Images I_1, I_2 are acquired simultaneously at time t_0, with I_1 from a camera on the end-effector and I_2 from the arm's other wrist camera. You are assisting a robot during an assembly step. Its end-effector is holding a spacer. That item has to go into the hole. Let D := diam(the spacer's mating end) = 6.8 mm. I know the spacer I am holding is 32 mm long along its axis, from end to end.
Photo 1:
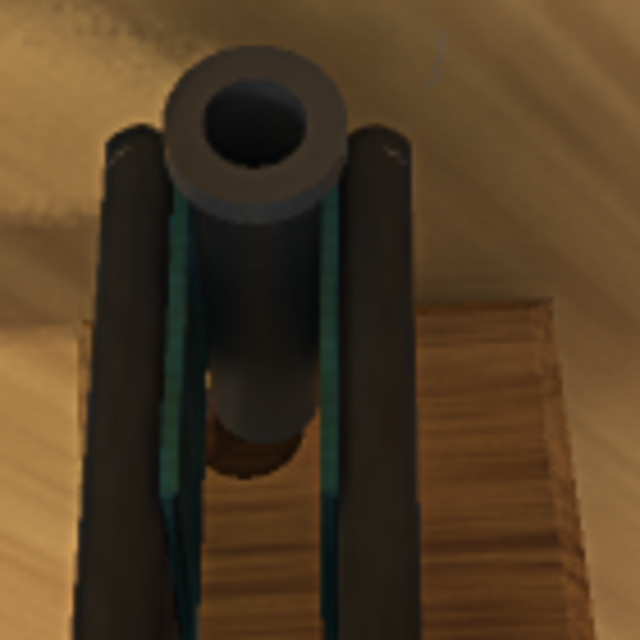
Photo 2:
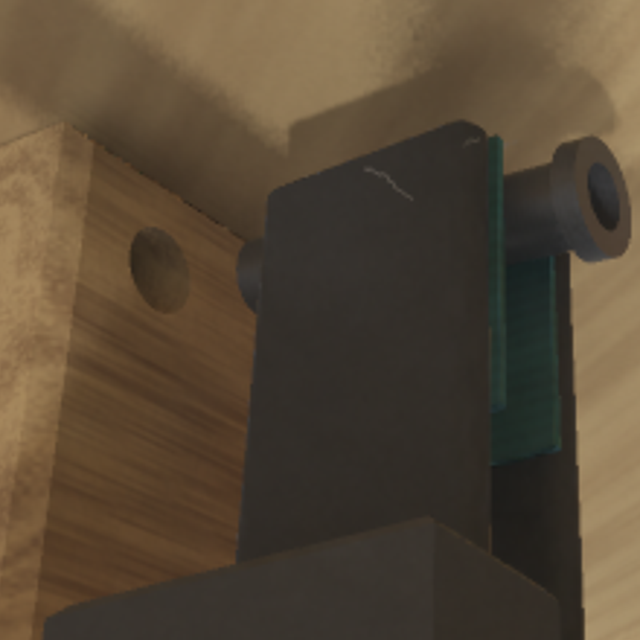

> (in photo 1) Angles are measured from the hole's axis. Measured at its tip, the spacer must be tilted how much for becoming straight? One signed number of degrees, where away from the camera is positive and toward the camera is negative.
-4°
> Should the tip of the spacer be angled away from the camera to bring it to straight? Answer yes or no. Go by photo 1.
no
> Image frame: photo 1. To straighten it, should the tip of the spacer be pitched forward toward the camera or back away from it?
The tip should be pitched forward toward the camera.
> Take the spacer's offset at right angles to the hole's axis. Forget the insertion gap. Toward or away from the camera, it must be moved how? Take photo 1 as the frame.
Away from the camera
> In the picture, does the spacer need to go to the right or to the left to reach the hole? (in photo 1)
It needs to go to the left.
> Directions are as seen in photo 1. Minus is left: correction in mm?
-1.4 mm
